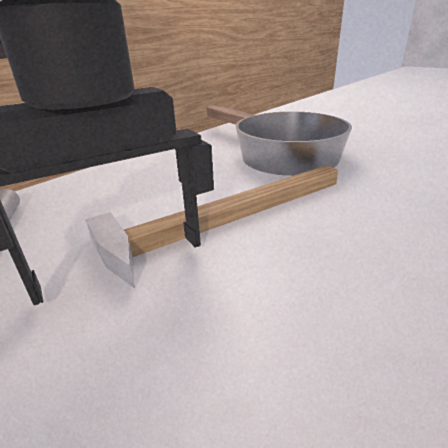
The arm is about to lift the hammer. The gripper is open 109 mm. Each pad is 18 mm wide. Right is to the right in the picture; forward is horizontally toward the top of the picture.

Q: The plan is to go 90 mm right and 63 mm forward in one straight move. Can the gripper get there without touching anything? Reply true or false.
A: false
